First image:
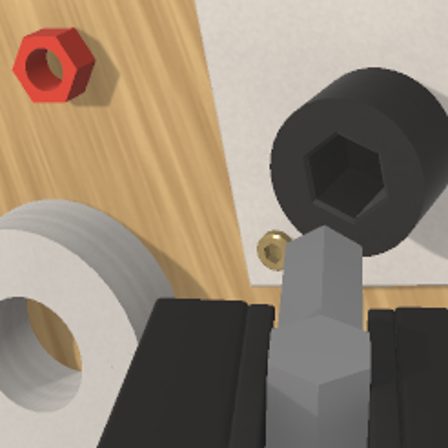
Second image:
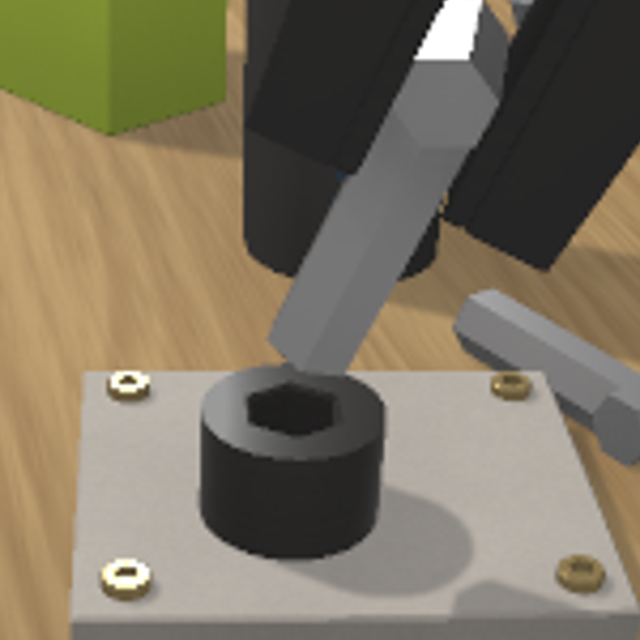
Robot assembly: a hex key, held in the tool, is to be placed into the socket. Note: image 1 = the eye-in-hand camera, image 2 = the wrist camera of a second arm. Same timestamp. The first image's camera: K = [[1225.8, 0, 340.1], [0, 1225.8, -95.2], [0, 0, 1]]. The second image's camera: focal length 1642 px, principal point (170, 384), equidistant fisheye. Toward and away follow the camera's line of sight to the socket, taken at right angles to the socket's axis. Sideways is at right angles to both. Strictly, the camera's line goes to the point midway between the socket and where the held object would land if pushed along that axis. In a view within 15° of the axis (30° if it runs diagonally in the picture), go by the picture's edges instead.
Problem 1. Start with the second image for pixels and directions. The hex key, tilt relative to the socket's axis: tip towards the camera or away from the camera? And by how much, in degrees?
away, 7°

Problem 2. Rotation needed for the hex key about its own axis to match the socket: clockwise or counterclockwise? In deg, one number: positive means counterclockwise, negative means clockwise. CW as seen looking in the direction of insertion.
14

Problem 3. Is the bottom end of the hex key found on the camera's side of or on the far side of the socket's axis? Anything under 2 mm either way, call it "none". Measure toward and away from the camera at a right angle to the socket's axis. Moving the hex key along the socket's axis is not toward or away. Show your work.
The second image: tip at (307, 349), socket at (294, 409)
The first image: tip at (323, 261), socket at (345, 178)
Let g be the gap along the axis, d the offset away from the second image's camera, and s the offset to the right in the second image
s ≈ 1.0 mm
In the second image it looks 5.8 mm out along the axis: 0.86 g + 0.51 d = 5.8
In the first image it looks 7.8 mm out along the axis: 0.51 g - 0.59 d - 0.62 s = 7.8
Solving: g = 10.1 mm, d = -5.6 mm
Answer: camera's side
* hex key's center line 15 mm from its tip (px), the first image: (320, 344)
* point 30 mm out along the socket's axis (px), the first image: (226, 295)
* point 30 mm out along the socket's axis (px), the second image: (307, 138)
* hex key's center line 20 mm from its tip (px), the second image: (394, 187)
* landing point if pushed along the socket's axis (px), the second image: (302, 438)
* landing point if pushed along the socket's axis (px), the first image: (357, 224)
